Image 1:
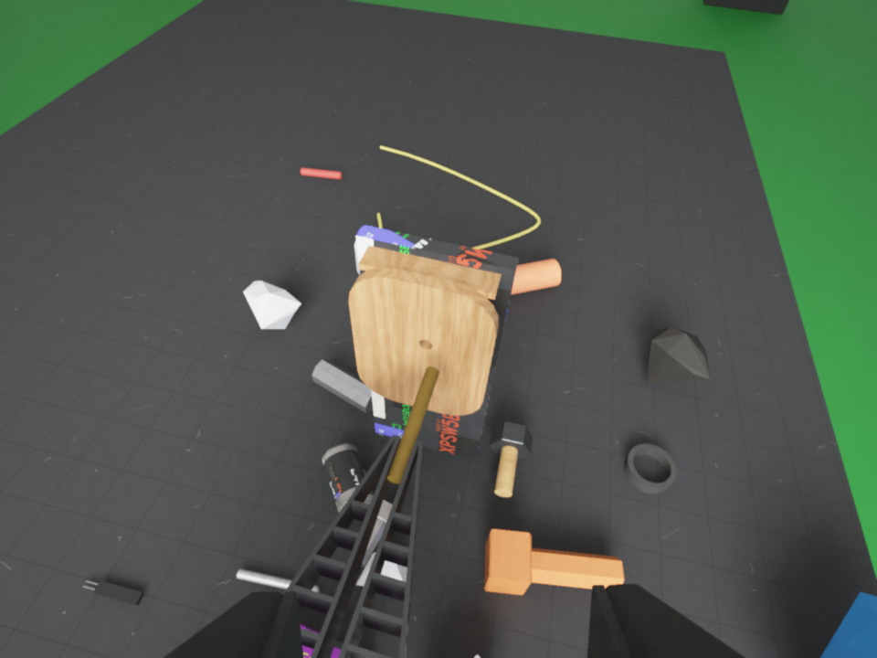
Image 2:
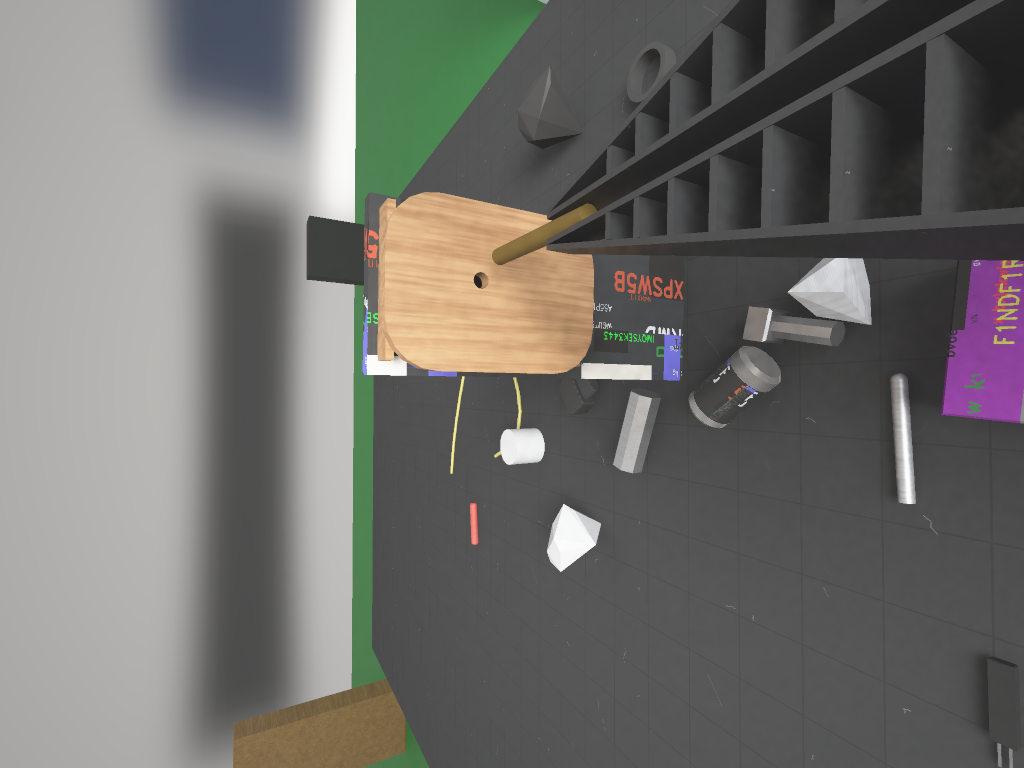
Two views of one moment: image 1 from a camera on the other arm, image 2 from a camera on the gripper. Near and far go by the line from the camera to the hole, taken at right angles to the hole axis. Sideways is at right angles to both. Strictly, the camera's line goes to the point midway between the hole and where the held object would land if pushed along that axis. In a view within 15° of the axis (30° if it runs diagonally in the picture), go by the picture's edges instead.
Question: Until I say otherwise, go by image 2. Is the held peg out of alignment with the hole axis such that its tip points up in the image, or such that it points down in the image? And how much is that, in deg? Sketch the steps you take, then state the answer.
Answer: Tip at (499, 256)
50 mm back along its center line: (586, 216)
If it were straight, that would be at (586, 216)
The difference has a component of 0.0 px up in the image
At about 3.91 px/mm, that's 0.0 / 3.91 = 0.0 mm
Its tail end leans asin(0.0 / 50) = 0° that way
Answer: 0 deg

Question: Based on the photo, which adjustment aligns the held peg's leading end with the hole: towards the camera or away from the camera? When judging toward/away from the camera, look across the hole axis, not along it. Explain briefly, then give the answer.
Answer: Image 2: tip at (499, 256), hole at (481, 280)
Image 1: tip at (432, 370), hole at (425, 344)
Let g be the gap along the axis, d the offset away from image 2's camera, and s the offset downward in image 2
s ≈ -5.2 mm
In image 2 it looks 9.1 mm out along the axis: 0.46 g + 0.89 d + 0.03 s = 9.1
In image 1 it looks 9.5 mm out along the axis: 0.8 g + 0.47 d + 0.38 s = 9.5
Solving: g = 11.8 mm, d = 4.3 mm
Answer: towards
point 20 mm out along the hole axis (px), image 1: (412, 380)
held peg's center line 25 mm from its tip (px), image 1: (415, 419)
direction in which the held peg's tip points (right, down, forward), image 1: [0.26, -0.73, 0.63]
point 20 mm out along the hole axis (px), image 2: (506, 270)
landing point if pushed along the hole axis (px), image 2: (485, 263)
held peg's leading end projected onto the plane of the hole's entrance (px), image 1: (439, 350)

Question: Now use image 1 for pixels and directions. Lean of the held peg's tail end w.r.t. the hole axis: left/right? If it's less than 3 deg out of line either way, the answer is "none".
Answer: none
